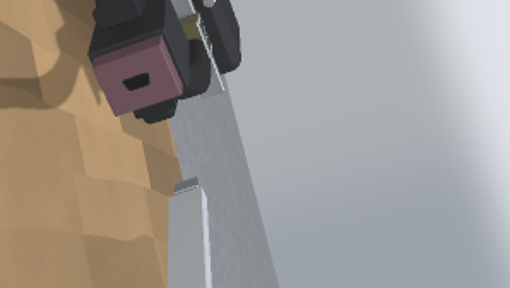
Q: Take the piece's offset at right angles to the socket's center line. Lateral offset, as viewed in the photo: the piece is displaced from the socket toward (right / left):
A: Right
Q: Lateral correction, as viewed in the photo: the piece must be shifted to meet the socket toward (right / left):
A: Left
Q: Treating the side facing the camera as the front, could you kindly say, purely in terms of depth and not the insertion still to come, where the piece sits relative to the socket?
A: Behind it
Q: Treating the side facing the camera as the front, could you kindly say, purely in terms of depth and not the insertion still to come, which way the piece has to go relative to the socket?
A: Toward the front
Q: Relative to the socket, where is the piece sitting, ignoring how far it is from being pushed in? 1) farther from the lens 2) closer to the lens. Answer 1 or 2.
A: 1
